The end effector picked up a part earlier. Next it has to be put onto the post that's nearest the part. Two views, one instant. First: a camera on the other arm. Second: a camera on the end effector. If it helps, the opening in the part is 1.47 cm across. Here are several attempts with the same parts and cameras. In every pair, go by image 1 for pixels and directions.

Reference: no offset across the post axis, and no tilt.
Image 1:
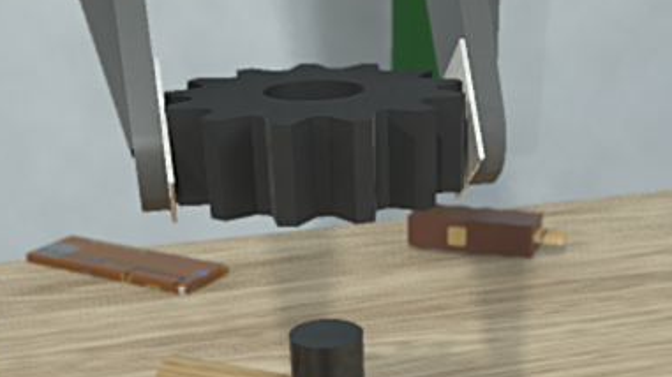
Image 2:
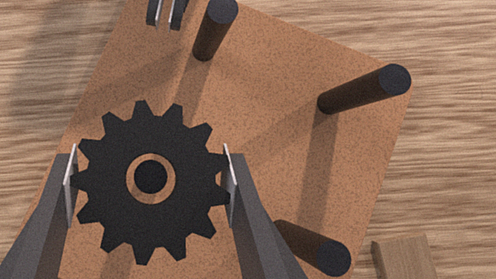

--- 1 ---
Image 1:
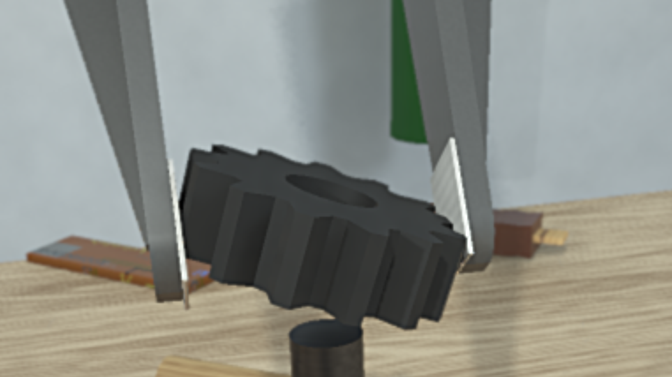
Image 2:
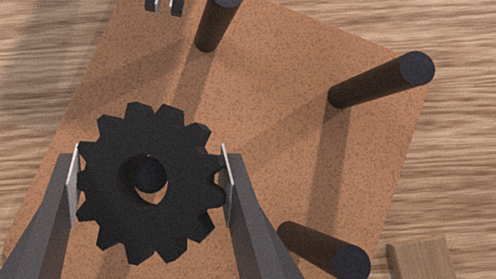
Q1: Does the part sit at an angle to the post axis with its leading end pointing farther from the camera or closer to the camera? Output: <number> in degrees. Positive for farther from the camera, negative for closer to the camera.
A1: -4

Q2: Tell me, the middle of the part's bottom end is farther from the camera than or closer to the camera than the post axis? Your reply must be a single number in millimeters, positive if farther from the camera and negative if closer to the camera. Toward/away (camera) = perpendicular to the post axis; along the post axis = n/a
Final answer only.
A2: +0.7

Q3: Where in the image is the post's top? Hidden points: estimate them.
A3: (326, 332)

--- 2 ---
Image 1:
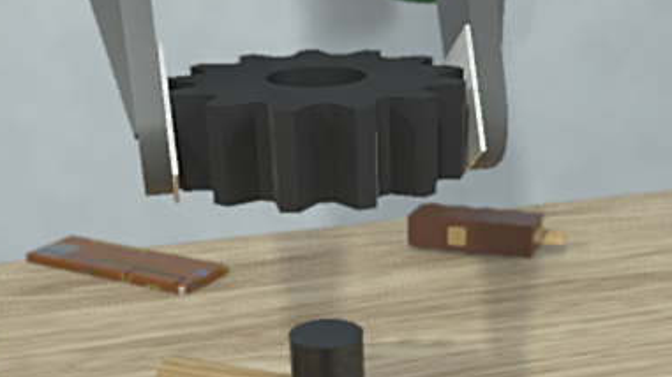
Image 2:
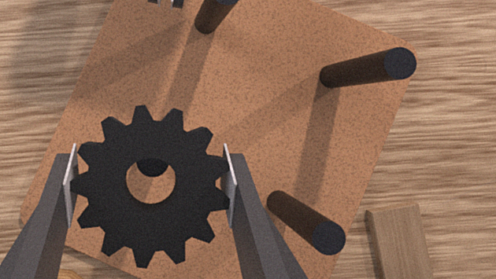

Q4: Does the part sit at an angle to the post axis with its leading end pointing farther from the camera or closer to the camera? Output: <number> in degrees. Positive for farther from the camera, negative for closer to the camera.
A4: +1

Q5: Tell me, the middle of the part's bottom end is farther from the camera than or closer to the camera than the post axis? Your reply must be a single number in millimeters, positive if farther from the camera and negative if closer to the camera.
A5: +2.5

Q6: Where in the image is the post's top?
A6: (326, 332)

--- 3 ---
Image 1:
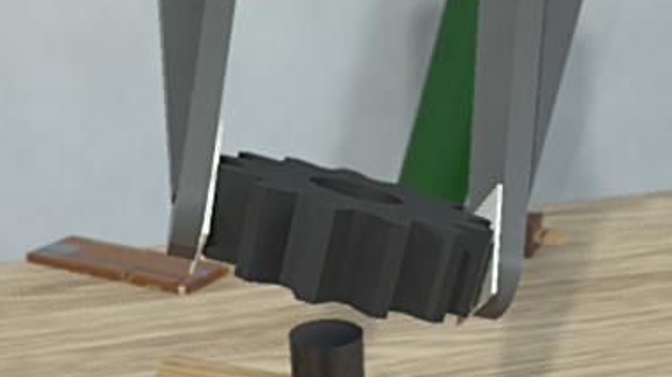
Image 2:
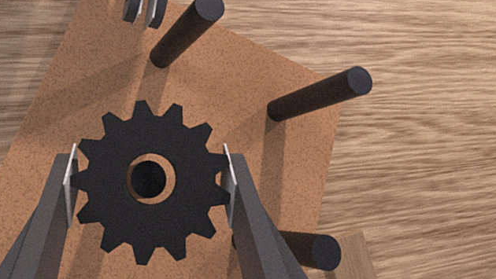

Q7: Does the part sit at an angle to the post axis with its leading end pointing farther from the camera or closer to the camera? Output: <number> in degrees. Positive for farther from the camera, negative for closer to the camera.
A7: -7

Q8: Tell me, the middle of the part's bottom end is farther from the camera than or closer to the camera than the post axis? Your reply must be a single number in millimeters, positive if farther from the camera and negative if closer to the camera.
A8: +0.6

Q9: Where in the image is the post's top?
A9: (326, 332)
